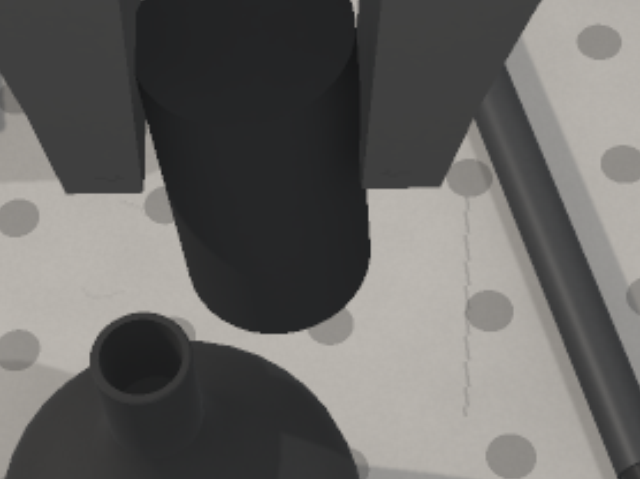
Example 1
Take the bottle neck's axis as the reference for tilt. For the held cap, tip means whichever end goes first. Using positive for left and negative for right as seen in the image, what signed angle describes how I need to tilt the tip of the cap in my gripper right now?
3°
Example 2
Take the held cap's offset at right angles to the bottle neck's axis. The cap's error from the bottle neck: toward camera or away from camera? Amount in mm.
Toward camera, 4.6 mm.
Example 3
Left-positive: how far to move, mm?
13.9 mm
